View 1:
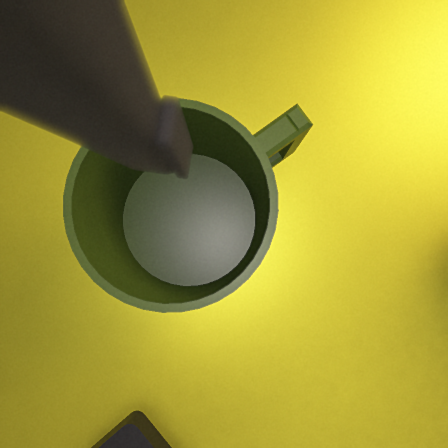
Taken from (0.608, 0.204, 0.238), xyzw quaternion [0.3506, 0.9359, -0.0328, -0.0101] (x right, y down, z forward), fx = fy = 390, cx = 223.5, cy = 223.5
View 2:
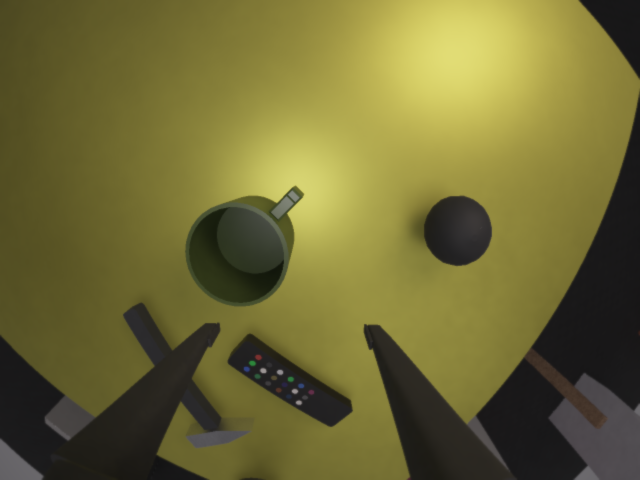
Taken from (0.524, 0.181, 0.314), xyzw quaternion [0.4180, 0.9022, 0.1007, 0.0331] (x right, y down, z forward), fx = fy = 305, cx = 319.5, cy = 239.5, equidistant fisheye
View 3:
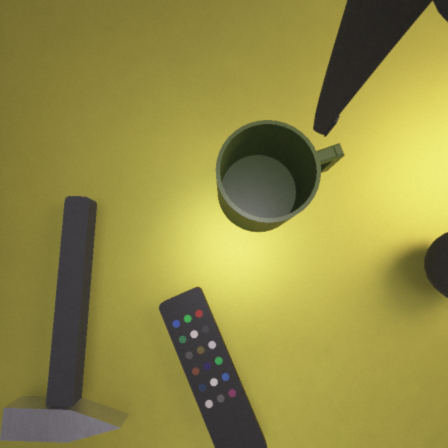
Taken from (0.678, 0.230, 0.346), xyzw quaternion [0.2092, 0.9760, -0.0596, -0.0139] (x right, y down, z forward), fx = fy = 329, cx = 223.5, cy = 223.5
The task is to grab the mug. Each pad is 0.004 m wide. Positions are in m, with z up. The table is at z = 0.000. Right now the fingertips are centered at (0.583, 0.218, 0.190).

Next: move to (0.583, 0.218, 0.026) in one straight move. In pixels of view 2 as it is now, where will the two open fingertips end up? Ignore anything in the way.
(267, 246) and (336, 246)

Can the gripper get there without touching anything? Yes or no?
Yes

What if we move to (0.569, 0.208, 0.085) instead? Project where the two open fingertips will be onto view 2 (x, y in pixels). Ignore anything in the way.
(258, 243) and (344, 243)

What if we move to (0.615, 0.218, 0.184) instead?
(193, 360) and (318, 366)

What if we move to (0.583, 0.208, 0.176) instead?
(211, 301) and (344, 303)

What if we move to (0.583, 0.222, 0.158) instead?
(240, 305) and (359, 305)
